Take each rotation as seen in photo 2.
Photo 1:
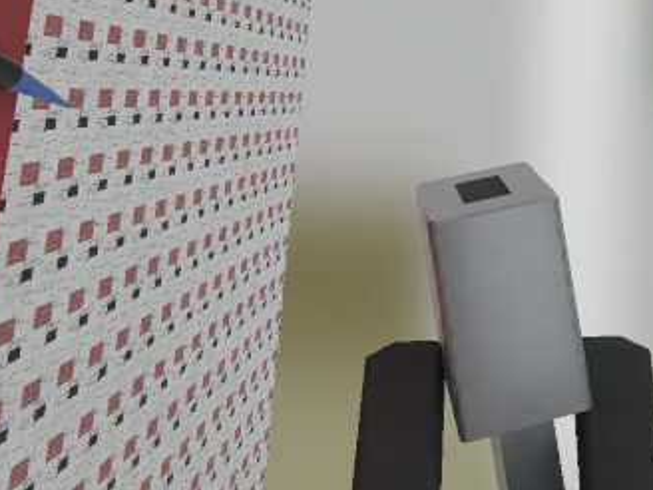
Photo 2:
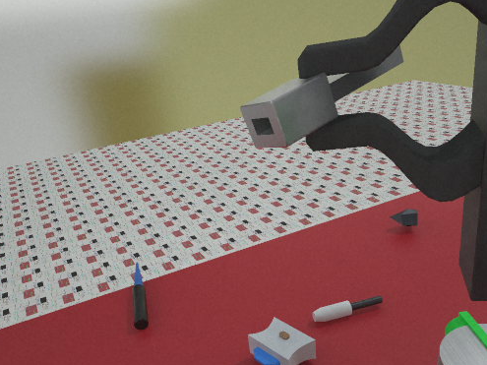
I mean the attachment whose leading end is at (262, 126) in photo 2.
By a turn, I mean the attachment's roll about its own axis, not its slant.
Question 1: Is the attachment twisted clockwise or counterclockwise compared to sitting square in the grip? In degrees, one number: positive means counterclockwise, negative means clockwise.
9

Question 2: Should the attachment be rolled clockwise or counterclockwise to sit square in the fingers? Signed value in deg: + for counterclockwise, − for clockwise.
-9
